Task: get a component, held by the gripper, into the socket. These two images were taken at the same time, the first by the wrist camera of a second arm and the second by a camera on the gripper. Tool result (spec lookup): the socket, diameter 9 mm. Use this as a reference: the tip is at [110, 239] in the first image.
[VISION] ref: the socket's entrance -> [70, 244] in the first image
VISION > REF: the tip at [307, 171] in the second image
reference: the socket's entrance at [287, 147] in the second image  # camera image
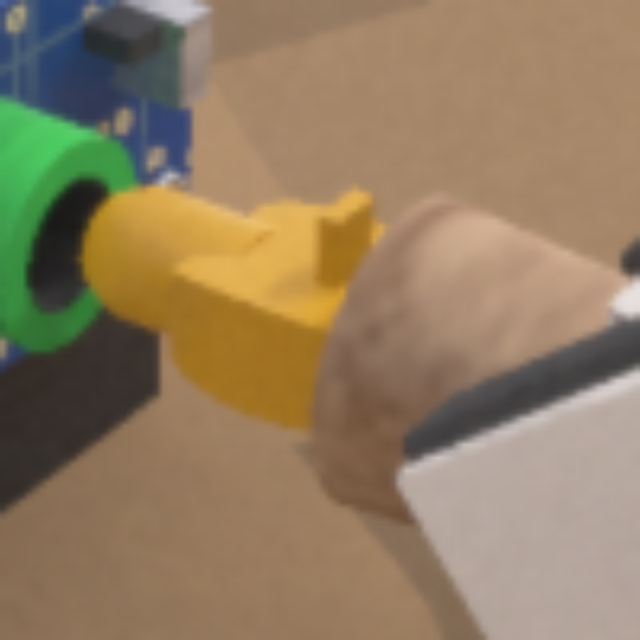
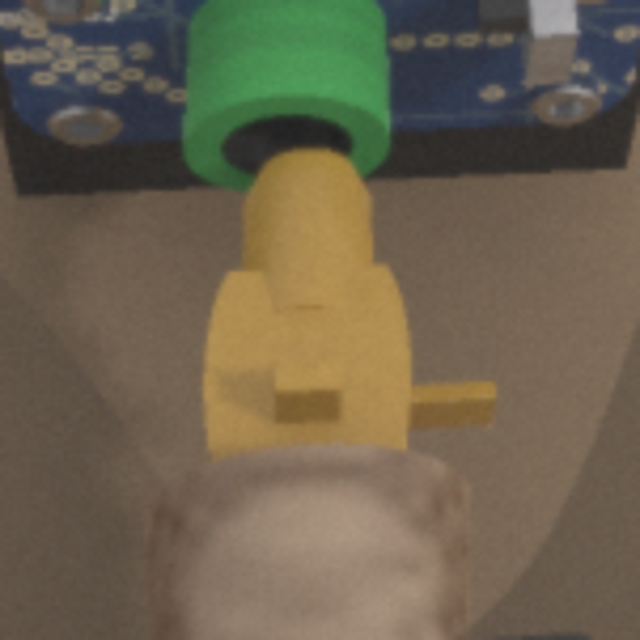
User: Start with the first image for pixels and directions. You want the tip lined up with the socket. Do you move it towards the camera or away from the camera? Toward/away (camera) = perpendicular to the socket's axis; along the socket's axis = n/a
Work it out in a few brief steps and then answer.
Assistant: The first image: tip at [110, 239], socket at [70, 244]
The second image: tip at [307, 171], socket at [287, 147]
Let g be the gap along the axis, d the offset away from the first image's camera, and s the offset downward in the first image
s ≈ -1.2 mm
In the first image it looks 2.3 mm out along the axis: 0.86 g + 0.51 d = 2.3
In the second image it looks 1.4 mm across the axis (right is positive): 0.81 d - 0.58 s = 1.4
Solving: g = 2.2 mm, d = 0.9 mm
Final answer: towards
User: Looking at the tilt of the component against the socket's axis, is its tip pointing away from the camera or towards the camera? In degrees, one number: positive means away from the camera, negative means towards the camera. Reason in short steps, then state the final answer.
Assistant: If it were straight, the component would be seen about 60° from end-on
It's seen about 60° from end-on
Its back end leans 60 - 60 = 0°
Final answer: 0
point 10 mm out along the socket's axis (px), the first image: [196, 293]
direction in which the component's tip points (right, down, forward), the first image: [-0.83, -0.24, 0.50]
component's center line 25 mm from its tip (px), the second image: [309, 555]
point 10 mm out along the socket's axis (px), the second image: [287, 284]
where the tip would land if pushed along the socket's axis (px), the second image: [307, 143]
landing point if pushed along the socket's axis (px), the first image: [83, 228]
